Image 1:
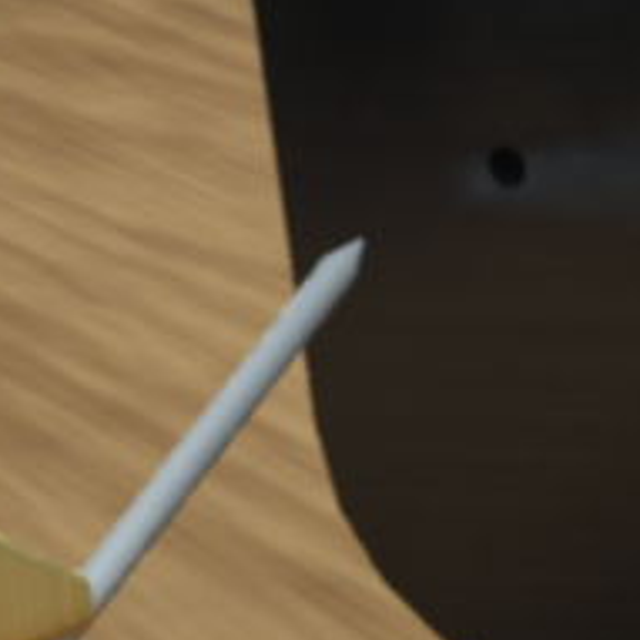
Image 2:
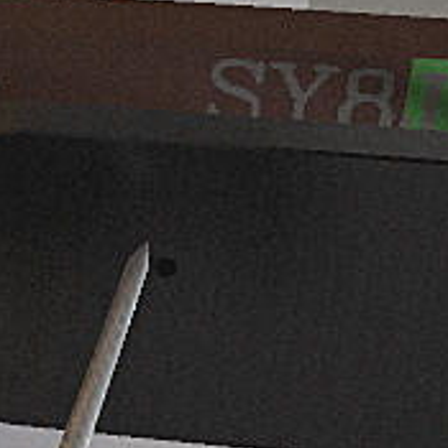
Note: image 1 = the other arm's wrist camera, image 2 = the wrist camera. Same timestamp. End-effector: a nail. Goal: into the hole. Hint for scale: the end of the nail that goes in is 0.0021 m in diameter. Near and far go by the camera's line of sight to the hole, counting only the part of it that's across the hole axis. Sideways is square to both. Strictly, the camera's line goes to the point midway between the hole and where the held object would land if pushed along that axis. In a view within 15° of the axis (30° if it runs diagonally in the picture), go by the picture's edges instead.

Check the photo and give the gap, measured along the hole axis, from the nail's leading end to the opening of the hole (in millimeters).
6
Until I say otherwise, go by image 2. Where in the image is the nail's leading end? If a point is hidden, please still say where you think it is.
(145, 243)
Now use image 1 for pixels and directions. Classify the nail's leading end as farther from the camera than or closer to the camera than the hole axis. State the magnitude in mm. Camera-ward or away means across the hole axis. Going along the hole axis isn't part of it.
8 mm farther
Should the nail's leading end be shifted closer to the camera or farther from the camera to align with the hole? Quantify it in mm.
8 mm closer
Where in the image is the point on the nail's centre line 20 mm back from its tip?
(209, 437)
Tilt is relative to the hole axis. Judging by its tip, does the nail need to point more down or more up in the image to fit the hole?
down
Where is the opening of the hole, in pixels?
(507, 167)
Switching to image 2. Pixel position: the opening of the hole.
(166, 267)
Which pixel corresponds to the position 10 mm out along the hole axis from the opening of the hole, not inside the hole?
(171, 330)
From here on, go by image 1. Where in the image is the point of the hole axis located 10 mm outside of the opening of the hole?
(420, 214)
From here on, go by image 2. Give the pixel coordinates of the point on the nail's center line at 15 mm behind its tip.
(108, 347)
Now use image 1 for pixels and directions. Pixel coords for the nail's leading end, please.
(360, 242)
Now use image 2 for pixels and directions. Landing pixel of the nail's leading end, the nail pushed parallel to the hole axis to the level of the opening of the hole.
(143, 212)
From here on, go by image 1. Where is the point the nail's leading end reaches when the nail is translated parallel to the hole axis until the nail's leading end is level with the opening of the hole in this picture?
(409, 215)
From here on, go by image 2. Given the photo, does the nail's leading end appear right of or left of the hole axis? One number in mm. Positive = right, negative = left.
-2
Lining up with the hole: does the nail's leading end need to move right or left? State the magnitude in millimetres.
2 mm right
